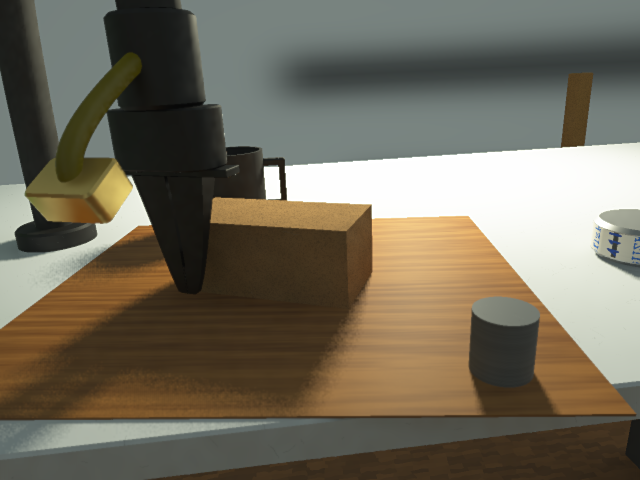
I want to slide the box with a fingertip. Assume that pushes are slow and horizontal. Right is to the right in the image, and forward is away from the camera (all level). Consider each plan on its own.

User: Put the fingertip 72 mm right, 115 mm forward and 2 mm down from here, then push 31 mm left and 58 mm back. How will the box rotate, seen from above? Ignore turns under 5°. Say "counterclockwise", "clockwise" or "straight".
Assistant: counterclockwise

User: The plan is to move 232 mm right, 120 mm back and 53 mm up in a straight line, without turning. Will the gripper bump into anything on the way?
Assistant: No.

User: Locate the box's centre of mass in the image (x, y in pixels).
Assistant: [274, 246]

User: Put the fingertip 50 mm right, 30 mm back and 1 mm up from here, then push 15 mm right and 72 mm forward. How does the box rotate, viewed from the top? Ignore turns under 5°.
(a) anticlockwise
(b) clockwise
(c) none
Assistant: c

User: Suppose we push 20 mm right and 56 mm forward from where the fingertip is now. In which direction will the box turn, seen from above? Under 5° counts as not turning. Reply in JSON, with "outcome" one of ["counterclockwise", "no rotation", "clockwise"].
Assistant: {"outcome": "clockwise"}

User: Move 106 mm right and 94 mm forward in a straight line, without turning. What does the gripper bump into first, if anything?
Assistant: The box

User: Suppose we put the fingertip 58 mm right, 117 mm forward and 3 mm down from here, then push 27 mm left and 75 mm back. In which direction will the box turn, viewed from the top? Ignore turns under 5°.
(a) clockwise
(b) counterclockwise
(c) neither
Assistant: b

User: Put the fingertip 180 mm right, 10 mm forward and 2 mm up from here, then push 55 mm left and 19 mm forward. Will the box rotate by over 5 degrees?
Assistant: No.

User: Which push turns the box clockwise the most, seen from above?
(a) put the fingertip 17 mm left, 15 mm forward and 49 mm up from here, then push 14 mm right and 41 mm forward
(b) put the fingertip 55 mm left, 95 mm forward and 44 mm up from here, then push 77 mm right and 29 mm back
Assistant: (a)

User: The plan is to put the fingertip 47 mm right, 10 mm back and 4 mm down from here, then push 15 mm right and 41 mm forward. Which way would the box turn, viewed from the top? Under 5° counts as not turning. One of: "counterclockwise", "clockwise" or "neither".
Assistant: neither

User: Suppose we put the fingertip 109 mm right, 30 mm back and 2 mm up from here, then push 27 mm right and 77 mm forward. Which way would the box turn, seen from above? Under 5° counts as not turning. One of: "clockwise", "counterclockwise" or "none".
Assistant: counterclockwise
